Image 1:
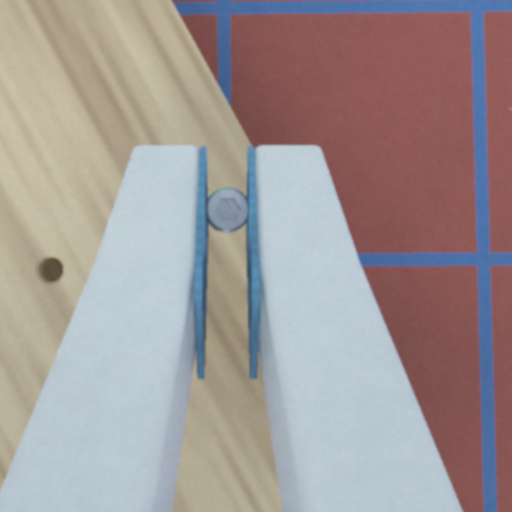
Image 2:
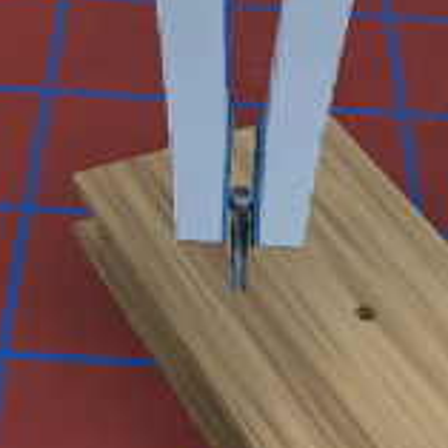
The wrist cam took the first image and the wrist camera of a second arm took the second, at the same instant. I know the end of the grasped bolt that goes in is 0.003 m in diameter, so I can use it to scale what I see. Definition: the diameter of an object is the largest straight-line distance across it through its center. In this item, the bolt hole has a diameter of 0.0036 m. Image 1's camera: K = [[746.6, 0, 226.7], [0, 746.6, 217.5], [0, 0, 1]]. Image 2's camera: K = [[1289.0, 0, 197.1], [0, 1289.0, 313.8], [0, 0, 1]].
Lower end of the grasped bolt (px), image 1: (220, 220)
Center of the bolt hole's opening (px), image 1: (50, 269)
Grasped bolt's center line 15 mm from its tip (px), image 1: (225, 213)
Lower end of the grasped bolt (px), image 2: (237, 287)
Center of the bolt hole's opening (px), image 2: (365, 312)
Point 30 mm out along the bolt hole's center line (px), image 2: (393, 186)
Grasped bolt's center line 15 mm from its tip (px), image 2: (240, 222)
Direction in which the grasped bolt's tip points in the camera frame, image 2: [-0.01, 0.70, 0.71]
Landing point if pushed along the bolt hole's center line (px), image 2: (232, 329)
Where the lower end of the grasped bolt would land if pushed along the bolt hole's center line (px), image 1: (221, 224)

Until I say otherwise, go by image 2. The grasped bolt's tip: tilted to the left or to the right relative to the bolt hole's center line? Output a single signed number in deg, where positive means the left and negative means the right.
-3

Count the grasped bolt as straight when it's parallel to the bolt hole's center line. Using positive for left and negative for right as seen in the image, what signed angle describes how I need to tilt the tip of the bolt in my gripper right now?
3°

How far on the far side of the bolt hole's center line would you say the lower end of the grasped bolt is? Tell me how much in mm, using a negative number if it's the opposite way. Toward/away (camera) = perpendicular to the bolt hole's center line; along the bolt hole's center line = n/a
-10.0

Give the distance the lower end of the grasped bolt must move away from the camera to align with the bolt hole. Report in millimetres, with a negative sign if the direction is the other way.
10.0
